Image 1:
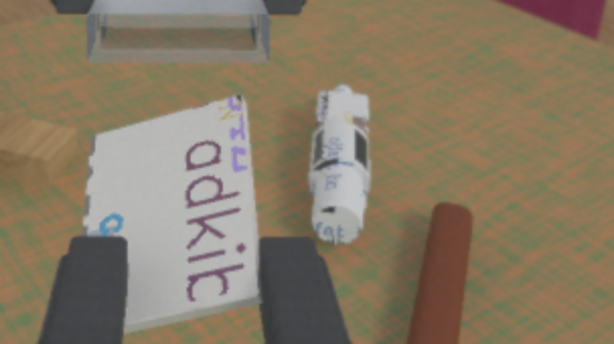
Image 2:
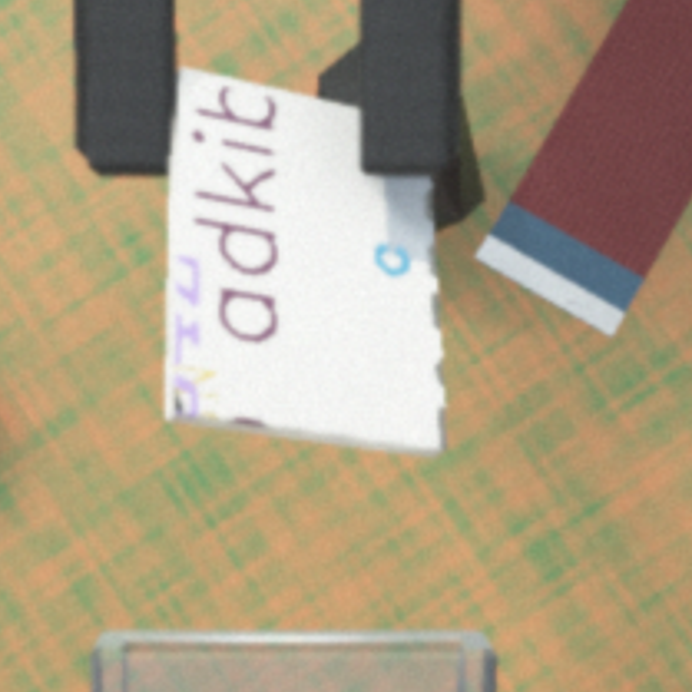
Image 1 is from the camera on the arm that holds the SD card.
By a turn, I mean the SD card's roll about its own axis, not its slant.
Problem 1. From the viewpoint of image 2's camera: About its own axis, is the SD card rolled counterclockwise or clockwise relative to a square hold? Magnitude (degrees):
clockwise, 22°
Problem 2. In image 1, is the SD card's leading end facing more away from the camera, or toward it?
away
